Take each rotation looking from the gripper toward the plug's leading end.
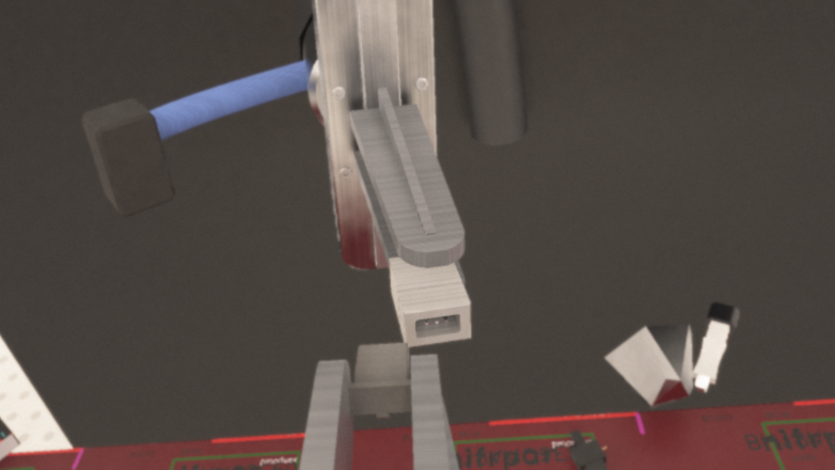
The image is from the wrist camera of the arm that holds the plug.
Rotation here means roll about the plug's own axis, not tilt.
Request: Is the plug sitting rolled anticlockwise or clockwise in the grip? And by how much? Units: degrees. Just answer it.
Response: 0°
